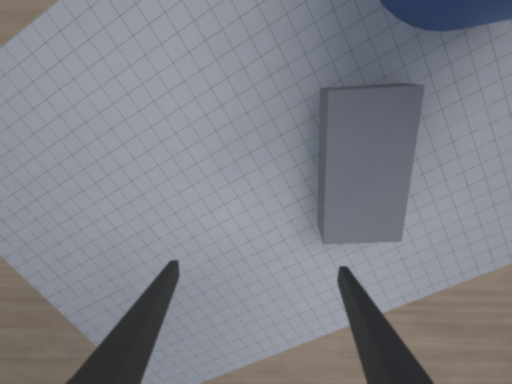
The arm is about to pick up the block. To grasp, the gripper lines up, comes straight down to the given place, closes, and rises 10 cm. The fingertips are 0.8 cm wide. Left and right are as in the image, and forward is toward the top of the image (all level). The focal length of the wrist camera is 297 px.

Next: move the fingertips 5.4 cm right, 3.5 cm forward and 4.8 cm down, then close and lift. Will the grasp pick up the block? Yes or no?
Yes
